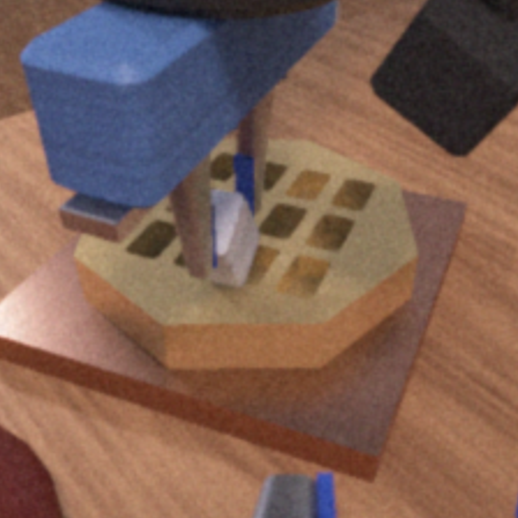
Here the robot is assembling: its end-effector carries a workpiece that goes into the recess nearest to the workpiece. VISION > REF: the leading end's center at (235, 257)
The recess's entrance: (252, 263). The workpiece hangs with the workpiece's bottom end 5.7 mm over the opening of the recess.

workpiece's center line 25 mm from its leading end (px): (217, 222)
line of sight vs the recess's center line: 52°
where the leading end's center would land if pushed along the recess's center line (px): (236, 269)

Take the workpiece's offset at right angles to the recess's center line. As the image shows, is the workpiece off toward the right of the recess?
No

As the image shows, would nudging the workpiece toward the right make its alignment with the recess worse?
No

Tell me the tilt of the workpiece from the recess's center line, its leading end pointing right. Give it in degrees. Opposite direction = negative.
12

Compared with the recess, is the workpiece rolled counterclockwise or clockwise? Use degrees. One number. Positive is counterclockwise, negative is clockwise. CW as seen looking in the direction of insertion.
3

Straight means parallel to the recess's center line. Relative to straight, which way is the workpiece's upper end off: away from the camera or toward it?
Its upper end is off toward the camera.
